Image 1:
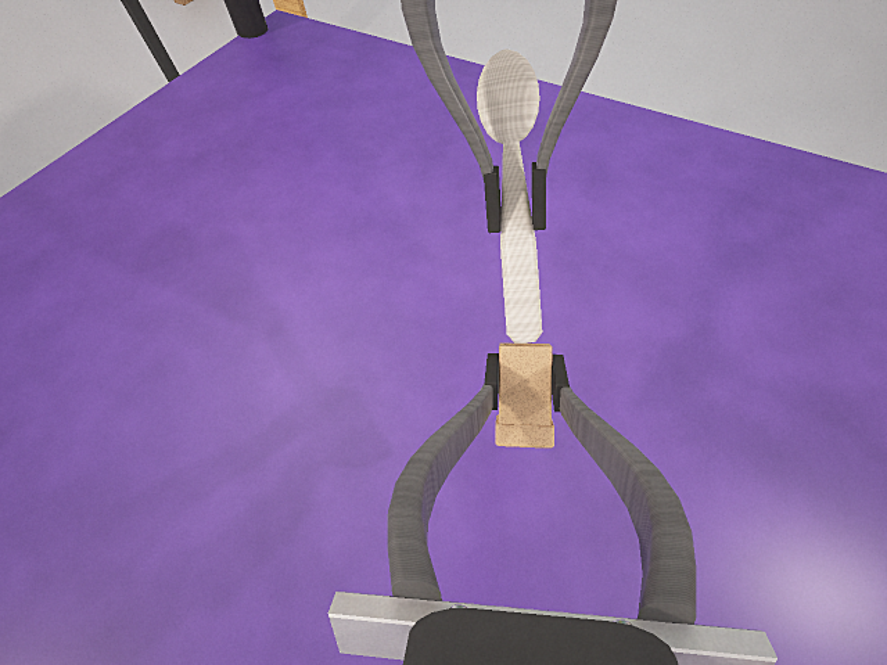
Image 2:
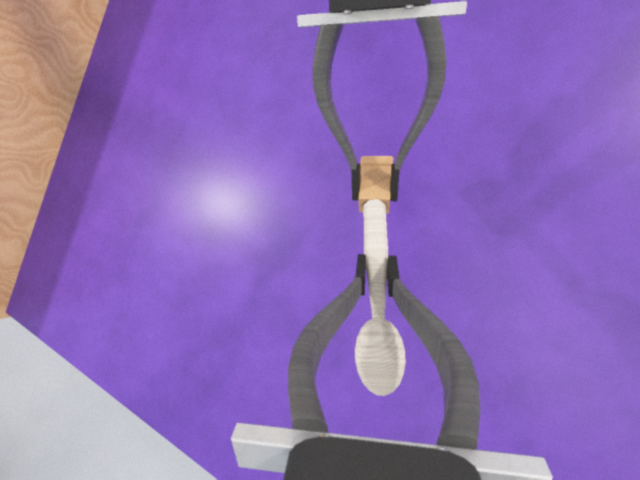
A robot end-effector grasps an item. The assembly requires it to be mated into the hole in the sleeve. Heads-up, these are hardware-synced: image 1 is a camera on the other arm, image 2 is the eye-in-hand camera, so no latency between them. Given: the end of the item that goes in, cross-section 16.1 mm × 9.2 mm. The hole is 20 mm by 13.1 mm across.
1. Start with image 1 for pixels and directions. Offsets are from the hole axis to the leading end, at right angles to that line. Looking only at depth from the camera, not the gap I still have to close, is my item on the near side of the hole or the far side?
It's on the near side.

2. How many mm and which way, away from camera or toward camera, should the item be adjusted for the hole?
8 mm away from the camera.

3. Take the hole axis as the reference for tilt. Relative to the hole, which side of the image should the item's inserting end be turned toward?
Left

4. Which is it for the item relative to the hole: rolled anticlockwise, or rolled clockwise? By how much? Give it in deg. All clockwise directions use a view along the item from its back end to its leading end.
clockwise, 2°

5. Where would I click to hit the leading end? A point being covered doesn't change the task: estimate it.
(525, 342)

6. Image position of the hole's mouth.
(524, 344)

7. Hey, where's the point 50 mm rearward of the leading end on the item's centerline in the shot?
(517, 232)

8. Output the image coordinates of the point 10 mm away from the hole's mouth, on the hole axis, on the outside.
(525, 323)

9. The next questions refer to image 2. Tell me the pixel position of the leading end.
(374, 202)

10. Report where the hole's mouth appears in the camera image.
(374, 206)

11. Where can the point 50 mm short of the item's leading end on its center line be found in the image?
(376, 260)

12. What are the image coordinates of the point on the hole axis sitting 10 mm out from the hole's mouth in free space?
(373, 216)

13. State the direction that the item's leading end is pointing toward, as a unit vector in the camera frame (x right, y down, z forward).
[0.05, -0.83, 0.56]

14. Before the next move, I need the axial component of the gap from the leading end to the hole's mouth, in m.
0.002 m

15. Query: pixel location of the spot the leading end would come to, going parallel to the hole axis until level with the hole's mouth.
(374, 200)

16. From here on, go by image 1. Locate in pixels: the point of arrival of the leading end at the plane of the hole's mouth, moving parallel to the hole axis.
(525, 346)
